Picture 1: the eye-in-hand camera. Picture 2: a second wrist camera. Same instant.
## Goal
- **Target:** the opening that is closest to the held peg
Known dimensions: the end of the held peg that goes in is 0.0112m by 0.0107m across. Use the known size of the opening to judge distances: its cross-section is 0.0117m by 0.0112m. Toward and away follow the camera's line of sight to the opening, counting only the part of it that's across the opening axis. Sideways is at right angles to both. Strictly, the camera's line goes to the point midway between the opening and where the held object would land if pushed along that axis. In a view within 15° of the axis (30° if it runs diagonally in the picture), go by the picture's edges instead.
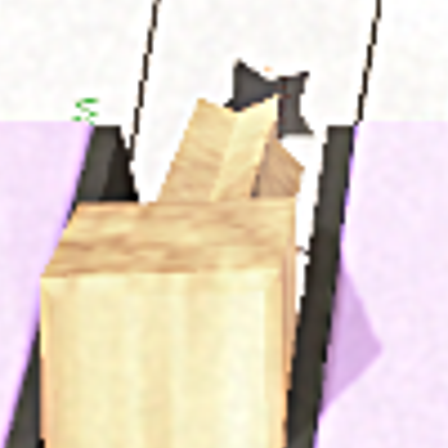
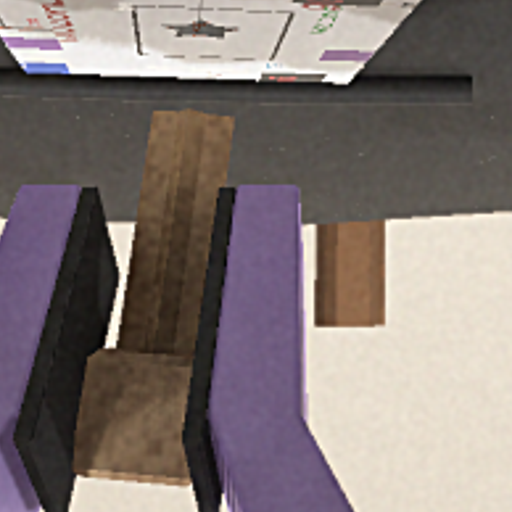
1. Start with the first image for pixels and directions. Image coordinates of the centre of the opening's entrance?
[263, 113]
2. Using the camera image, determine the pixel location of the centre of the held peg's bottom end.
[239, 149]
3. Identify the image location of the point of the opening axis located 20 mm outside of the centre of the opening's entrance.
[219, 189]
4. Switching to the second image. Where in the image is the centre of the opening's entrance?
[200, 30]
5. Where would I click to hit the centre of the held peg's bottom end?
[196, 116]
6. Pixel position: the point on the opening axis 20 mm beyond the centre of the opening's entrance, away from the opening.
[192, 174]
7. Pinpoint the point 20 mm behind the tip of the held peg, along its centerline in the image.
[174, 267]
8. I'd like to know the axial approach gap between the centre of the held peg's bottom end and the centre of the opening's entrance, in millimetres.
12.0
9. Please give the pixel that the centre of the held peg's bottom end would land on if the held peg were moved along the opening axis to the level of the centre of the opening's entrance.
[200, 31]
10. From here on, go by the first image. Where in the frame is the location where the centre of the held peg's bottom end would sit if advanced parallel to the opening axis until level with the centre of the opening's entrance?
[264, 106]
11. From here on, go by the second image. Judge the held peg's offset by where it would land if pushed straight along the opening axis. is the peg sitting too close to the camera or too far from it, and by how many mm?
too far from the camera, 0.7 mm
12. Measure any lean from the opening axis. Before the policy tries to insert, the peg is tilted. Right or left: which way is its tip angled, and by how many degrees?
Right, 4.9 degrees
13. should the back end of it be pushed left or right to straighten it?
right
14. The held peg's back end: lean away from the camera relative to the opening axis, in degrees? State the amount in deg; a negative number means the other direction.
-0.1
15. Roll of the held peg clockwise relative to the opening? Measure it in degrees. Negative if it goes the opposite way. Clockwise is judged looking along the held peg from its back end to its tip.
-10.4
